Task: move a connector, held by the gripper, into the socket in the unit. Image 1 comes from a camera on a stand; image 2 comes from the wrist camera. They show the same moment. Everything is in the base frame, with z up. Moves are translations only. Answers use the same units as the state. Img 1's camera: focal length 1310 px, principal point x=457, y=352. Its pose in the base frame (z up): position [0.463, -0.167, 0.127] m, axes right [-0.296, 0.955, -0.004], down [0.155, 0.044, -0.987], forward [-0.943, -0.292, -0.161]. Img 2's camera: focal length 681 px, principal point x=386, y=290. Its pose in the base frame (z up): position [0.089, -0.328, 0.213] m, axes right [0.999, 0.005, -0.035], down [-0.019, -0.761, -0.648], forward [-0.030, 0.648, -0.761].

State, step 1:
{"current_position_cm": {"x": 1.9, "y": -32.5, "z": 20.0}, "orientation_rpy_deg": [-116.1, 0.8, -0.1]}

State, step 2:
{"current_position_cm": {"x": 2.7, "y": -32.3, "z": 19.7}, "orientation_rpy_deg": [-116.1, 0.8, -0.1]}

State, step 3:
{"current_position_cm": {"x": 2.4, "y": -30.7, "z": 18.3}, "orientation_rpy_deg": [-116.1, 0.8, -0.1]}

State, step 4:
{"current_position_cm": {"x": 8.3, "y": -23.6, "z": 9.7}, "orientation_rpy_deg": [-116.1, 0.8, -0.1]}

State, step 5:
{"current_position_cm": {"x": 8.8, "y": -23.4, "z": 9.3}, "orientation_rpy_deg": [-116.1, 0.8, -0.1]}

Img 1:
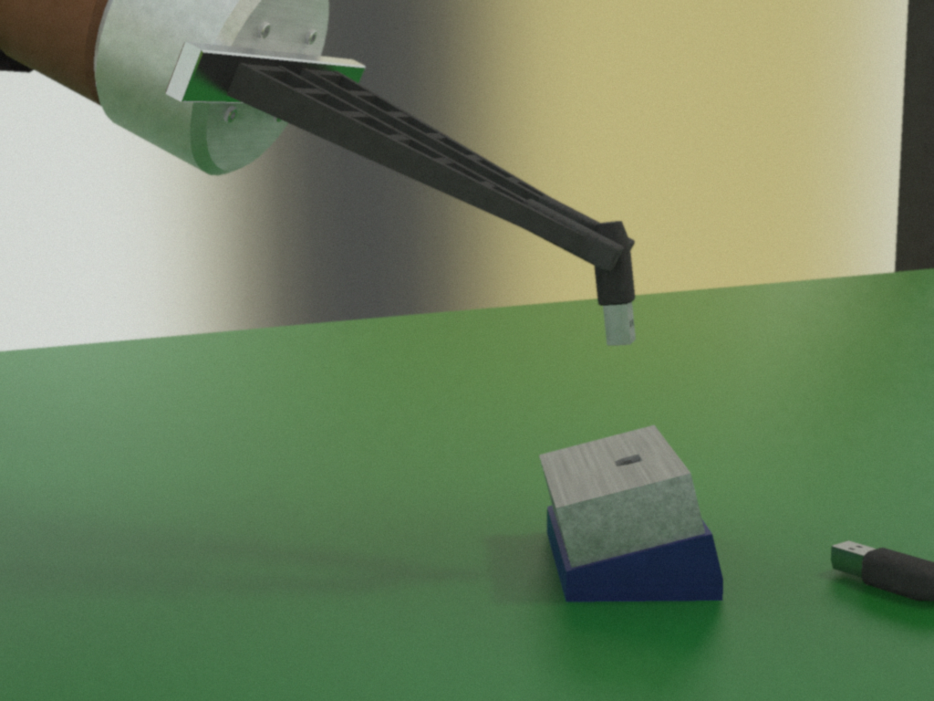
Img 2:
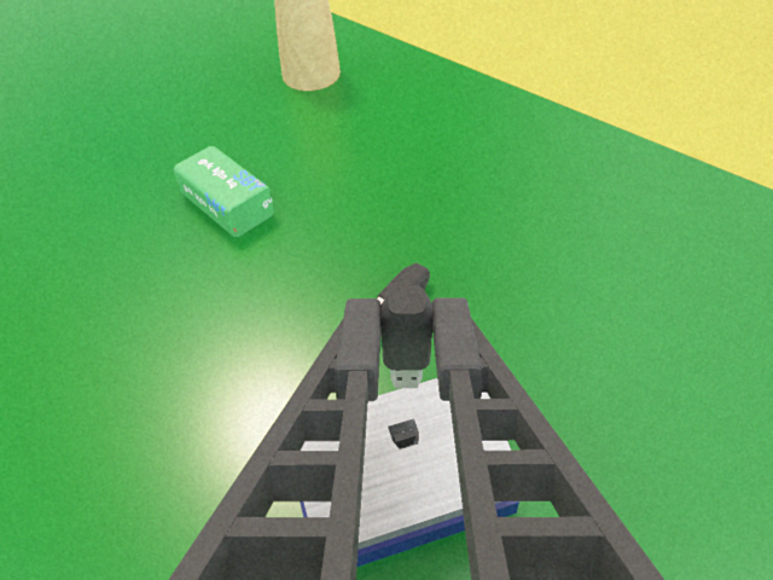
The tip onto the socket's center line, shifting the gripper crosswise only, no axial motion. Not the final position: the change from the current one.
{"x": 0.2, "y": -0.6, "z": -0.2}
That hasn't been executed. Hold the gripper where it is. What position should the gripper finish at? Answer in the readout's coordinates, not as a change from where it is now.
{"x": 8.8, "y": -23.4, "z": 9.3}
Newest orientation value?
[-116.1, 0.8, -0.1]
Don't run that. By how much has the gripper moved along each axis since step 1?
{"x": 6.9, "y": 9.1, "z": -10.7}
